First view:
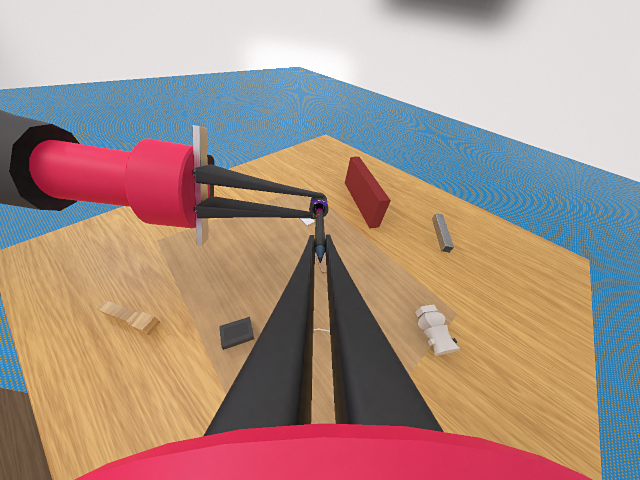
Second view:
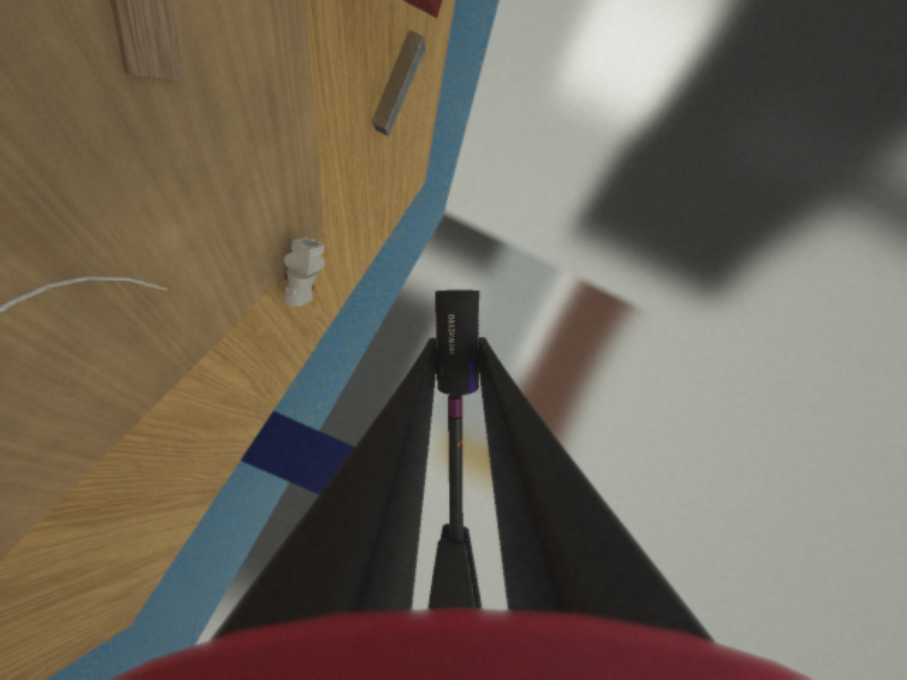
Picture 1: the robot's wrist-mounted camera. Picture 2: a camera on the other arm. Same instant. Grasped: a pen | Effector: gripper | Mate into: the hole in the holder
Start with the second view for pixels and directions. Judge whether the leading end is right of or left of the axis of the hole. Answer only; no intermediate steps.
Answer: left
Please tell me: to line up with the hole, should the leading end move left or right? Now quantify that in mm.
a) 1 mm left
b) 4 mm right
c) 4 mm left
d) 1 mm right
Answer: d
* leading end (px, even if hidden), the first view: (319, 211)
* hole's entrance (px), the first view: (318, 209)
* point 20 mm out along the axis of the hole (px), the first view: (318, 214)
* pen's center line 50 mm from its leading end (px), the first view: (319, 227)
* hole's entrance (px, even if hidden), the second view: (457, 387)
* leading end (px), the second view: (455, 394)
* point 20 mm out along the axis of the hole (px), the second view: (458, 426)
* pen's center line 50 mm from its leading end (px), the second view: (455, 485)
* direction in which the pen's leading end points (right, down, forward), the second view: [-0.01, -0.97, -0.23]
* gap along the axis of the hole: 4 mm
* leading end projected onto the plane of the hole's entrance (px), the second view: (455, 386)
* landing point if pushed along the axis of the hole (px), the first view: (319, 210)
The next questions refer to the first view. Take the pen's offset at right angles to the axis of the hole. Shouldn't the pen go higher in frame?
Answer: Yes
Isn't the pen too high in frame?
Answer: No
